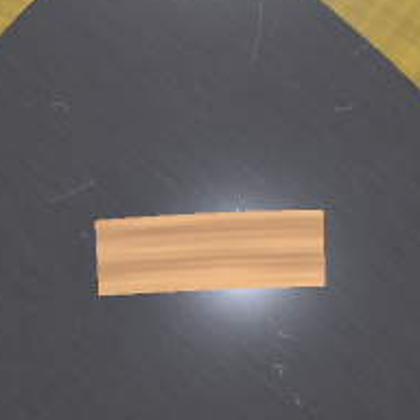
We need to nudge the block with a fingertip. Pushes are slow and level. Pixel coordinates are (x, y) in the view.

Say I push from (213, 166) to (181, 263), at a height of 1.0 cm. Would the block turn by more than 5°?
Yes

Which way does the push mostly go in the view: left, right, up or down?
down
